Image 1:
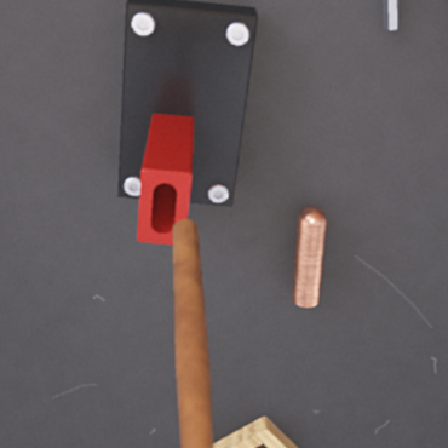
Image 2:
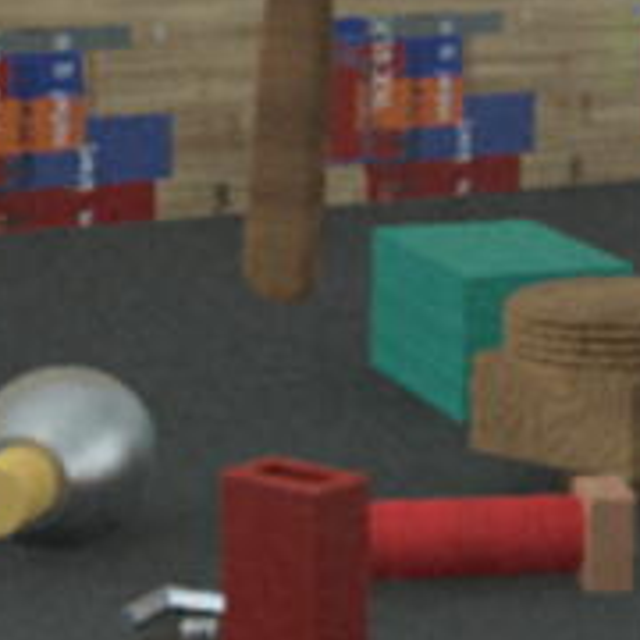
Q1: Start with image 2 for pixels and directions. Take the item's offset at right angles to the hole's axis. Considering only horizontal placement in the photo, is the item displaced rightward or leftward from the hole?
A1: It's displaced leftward.

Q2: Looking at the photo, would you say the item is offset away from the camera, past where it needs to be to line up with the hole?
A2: Yes

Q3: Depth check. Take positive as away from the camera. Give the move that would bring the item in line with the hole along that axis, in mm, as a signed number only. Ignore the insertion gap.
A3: -10.7

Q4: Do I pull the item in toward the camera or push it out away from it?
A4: Pull it in toward the camera, 10.7 mm.

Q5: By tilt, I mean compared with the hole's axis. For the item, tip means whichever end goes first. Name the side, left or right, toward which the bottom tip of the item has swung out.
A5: left
